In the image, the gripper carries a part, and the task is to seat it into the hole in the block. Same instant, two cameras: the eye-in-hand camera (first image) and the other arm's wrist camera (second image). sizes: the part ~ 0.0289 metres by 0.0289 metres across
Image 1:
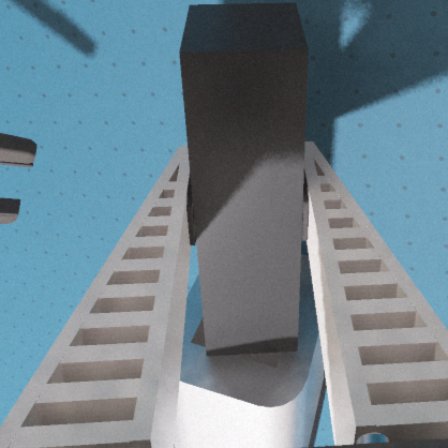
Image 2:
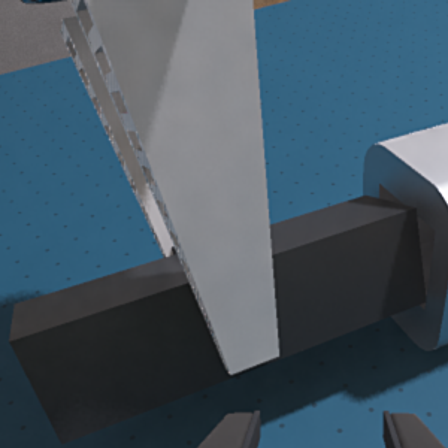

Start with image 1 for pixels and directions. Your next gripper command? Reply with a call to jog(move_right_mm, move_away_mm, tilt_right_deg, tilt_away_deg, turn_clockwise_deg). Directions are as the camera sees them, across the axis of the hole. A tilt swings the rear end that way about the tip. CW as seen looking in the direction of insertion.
jog(-1.2, 0.5, 0, 0, 20)
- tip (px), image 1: (251, 313)
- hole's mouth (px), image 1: (247, 316)
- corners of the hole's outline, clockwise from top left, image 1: (223, 272), (299, 292), (276, 367), (190, 342)
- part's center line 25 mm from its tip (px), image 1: (249, 261)
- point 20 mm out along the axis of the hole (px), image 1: (246, 275)
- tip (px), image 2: (395, 246)
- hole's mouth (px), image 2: (402, 247)
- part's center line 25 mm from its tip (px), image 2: (324, 271)
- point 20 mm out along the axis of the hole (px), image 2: (345, 267)
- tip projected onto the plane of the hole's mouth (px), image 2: (400, 245)
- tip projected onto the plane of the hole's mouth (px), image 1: (251, 317)
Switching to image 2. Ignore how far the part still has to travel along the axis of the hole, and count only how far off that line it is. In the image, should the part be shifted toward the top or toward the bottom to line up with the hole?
Toward the bottom
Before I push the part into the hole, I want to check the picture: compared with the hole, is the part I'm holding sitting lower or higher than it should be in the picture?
higher
